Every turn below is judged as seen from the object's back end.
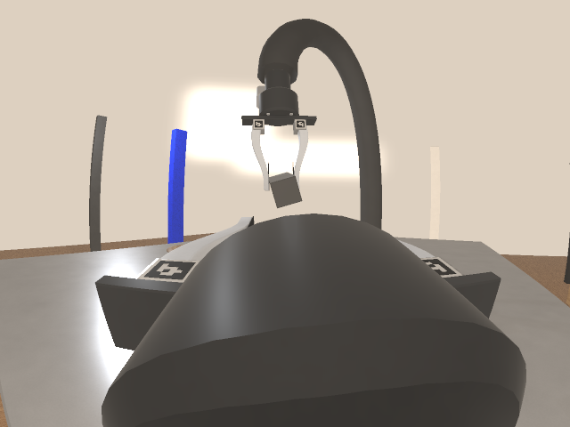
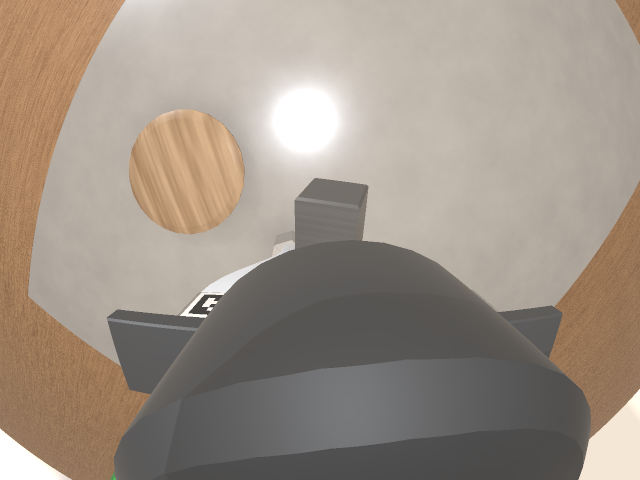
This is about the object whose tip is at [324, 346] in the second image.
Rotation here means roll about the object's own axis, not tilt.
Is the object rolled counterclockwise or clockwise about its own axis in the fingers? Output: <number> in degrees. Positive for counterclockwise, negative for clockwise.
-15.5

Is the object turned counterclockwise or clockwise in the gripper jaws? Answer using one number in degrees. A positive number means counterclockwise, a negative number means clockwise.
-15.5

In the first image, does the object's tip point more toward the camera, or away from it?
toward
